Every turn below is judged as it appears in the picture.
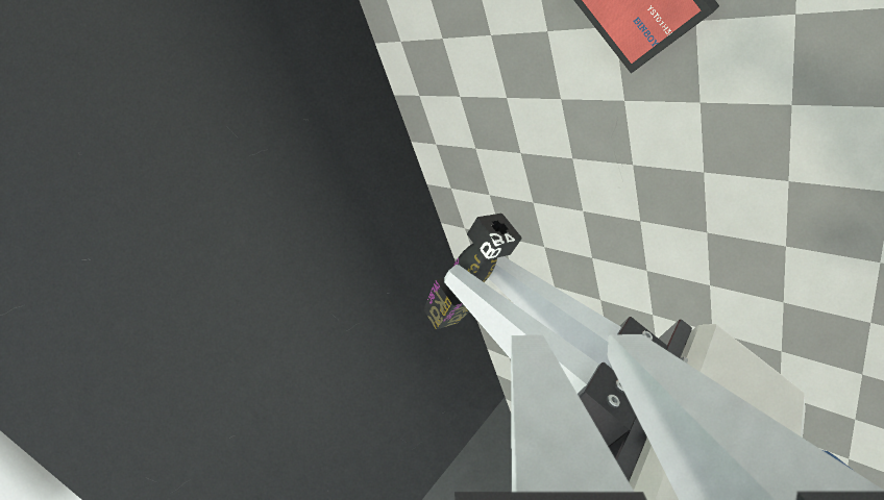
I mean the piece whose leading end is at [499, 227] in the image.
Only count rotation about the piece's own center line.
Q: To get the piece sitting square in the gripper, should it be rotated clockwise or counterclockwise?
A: counterclockwise
